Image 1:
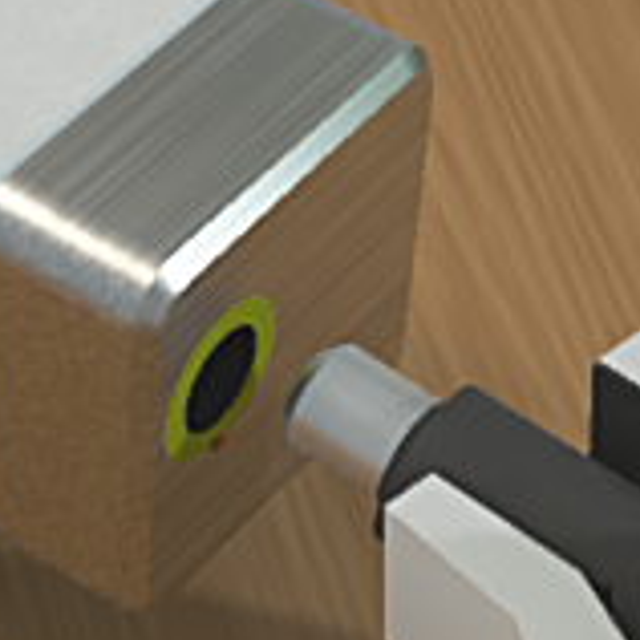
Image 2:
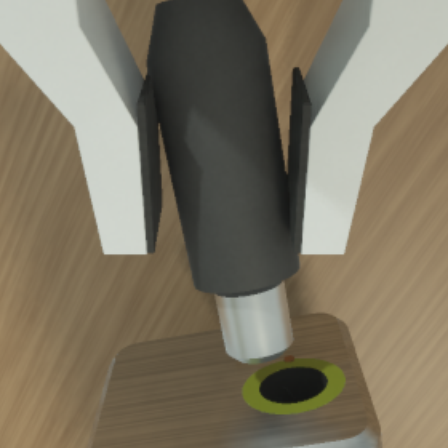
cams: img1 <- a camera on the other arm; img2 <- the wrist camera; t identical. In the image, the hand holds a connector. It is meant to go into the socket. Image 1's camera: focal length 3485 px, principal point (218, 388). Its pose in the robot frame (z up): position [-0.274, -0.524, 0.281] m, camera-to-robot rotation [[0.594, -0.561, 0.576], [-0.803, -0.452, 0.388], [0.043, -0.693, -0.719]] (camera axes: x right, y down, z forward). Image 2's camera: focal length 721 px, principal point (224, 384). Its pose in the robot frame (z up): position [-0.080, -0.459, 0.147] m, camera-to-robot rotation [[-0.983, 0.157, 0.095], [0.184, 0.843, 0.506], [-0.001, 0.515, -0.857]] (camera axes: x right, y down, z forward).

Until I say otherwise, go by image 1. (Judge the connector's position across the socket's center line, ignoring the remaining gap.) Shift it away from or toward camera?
Toward
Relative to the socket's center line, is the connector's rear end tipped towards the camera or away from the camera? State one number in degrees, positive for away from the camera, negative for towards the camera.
5
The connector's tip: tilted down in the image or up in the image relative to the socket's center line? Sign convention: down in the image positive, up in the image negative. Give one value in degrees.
-4
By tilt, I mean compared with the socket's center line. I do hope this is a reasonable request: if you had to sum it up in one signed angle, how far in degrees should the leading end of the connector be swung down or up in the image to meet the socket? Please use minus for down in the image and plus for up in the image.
-4°
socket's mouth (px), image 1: (220, 379)
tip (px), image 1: (307, 386)
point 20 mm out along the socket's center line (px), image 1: (391, 475)
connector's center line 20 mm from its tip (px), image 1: (478, 495)
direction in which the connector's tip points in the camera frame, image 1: [-0.80, -0.52, 0.31]
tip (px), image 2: (261, 353)
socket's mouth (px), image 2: (293, 384)
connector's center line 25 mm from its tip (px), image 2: (234, 206)
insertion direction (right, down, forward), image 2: [0.18, 0.84, 0.51]
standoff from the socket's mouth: 7.1 mm
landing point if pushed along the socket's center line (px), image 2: (267, 388)
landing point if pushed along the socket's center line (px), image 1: (248, 353)
